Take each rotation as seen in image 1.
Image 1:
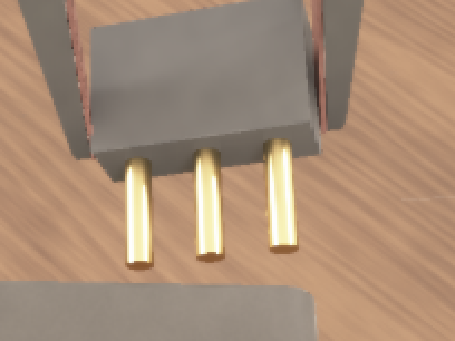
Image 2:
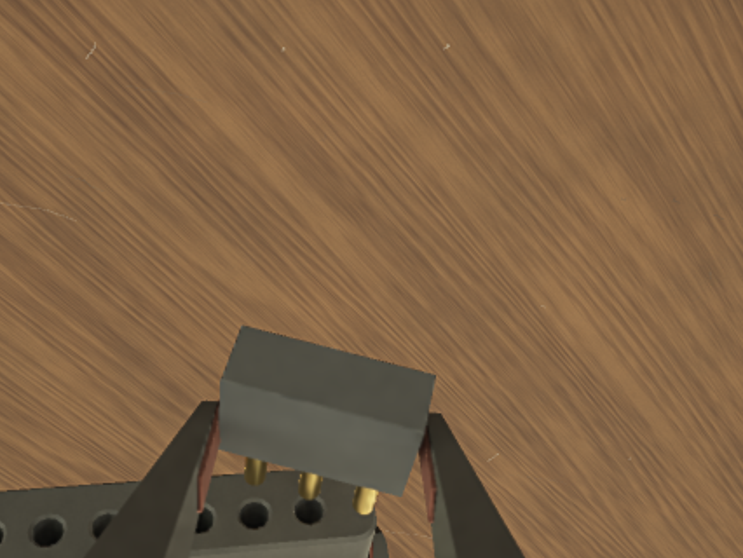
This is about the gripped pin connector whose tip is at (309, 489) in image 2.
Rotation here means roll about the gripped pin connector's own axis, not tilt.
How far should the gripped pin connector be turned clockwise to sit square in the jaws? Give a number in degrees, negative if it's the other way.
11
